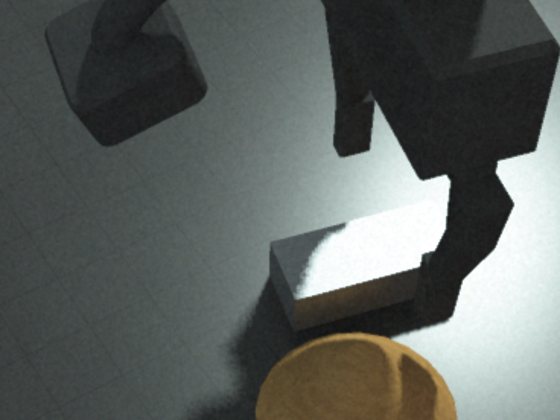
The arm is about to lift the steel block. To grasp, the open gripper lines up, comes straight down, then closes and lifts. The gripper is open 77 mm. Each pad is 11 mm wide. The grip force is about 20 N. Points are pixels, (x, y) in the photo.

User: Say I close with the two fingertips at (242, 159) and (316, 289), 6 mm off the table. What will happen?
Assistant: A finger hits the steel block on the way in.
